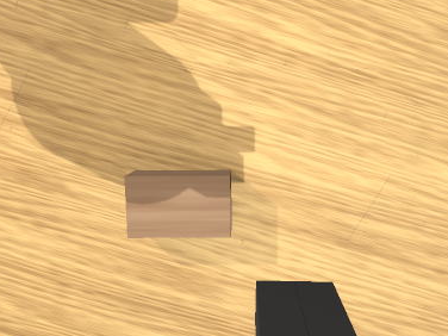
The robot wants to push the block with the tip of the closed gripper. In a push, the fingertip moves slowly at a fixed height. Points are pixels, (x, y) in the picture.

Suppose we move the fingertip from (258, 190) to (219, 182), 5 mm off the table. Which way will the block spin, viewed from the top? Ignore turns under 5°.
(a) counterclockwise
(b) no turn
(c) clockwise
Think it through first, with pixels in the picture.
In the picture, it goes mostly left.
The center of mass is at (180, 202).
The push's line passes above the center of mass.
Pushing left, above the center of mass, turns it counterclockwise.
Answer: a
